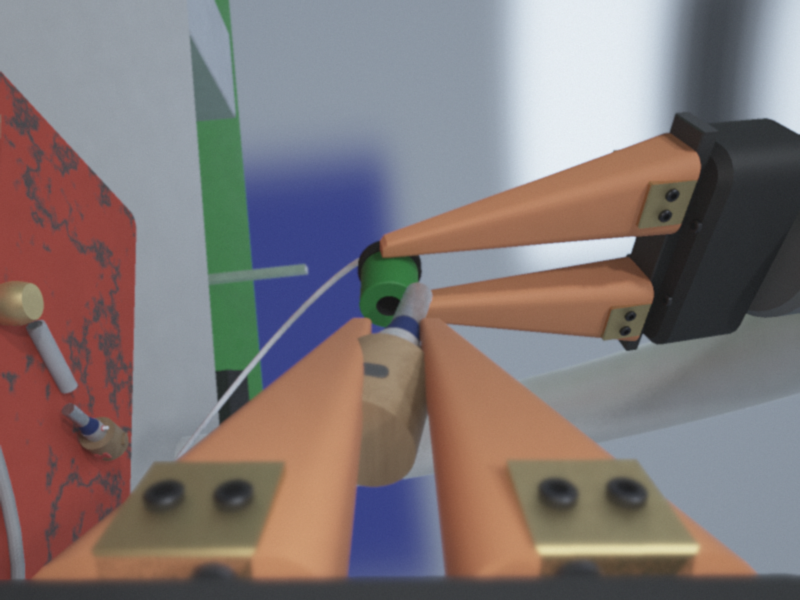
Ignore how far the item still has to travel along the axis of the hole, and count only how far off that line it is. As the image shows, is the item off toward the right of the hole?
Yes
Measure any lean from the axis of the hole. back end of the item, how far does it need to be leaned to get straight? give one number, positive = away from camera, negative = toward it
+10°
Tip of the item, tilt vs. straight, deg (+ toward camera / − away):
-10°
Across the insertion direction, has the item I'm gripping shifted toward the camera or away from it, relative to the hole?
It has shifted toward the camera.
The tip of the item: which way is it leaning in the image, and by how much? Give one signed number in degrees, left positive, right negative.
-13°
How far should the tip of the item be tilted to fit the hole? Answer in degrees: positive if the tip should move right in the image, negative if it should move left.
-13°
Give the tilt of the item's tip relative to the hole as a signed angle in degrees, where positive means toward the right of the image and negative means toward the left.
+13°
